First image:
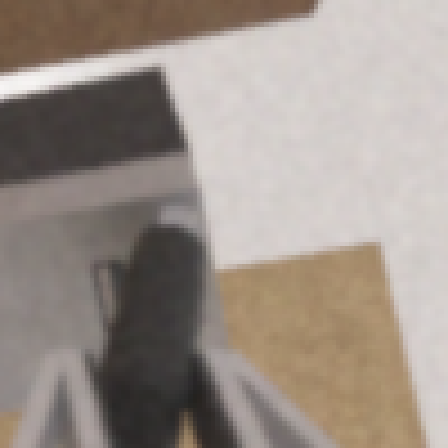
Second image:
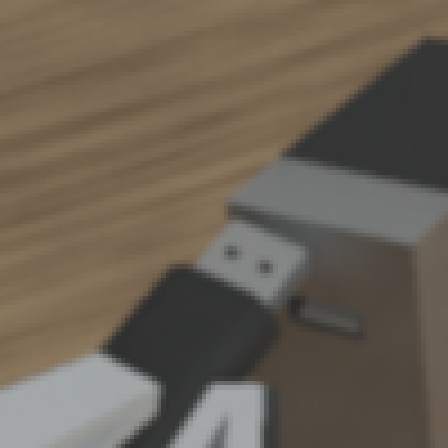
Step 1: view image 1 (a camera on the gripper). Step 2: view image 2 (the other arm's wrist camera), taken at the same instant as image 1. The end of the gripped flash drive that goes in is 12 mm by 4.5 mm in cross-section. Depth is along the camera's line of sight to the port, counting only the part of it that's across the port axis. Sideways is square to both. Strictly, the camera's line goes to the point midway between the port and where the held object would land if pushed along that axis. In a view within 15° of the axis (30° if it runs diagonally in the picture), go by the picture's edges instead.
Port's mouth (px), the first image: [114, 298]
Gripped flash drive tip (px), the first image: [177, 244]
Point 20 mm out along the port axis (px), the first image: [124, 367]
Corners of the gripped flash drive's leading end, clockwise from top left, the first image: [163, 203], [196, 207], [190, 283], [159, 280]
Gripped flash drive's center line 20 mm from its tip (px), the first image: [161, 311]
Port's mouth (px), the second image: [325, 317]
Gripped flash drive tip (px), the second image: [271, 244]
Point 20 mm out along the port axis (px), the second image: [243, 393]
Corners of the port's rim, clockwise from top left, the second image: [286, 292], [361, 312], [364, 342], [289, 322]
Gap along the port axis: 1 mm
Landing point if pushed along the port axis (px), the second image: [274, 242]
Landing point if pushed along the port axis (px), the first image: [176, 242]
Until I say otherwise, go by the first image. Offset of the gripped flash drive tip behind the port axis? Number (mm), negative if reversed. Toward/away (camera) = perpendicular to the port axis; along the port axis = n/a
-7
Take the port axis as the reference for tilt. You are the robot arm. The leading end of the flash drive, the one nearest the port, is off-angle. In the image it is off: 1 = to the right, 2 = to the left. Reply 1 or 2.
1
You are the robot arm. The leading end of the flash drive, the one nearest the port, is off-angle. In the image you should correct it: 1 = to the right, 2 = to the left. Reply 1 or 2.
2
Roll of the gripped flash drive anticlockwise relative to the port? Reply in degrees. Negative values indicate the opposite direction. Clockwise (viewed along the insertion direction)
-13
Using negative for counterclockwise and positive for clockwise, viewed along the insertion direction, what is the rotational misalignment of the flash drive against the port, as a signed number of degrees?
+13°
